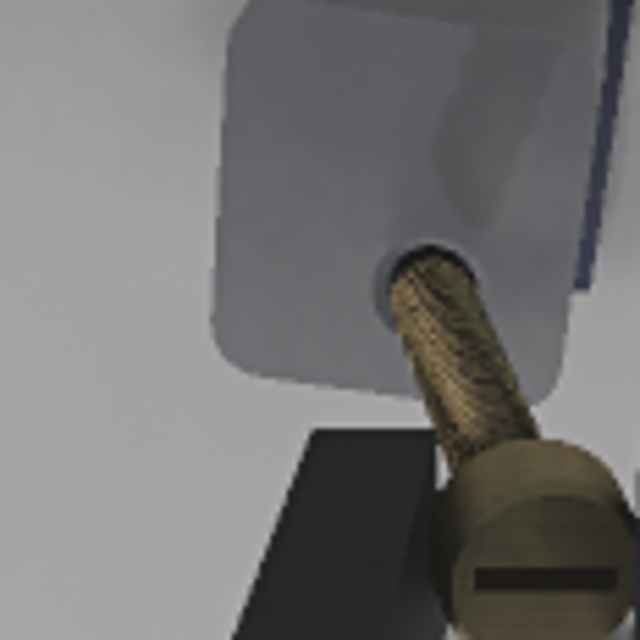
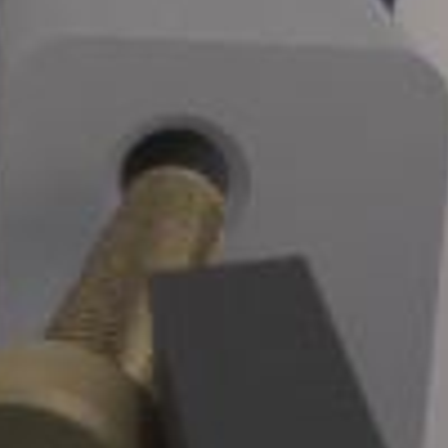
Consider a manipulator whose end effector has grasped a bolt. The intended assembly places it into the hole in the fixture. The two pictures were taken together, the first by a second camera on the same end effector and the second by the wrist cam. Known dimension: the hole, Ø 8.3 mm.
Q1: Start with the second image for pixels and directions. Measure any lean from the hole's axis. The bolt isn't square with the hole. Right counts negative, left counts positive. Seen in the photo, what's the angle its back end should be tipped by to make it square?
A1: -15°

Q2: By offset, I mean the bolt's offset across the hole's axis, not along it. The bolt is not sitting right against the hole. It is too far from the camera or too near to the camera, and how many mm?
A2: Too far from the camera, by 1.0 mm.

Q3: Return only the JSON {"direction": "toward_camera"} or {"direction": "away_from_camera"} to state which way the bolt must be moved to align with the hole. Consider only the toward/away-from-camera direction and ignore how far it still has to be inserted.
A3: {"direction": "toward_camera"}

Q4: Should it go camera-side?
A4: Yes.

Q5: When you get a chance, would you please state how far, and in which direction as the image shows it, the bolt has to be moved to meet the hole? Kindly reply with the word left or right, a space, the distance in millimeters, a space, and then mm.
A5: right 0.8 mm

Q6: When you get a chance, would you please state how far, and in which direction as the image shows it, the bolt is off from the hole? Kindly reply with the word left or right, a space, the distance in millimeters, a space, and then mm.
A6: left 0.8 mm
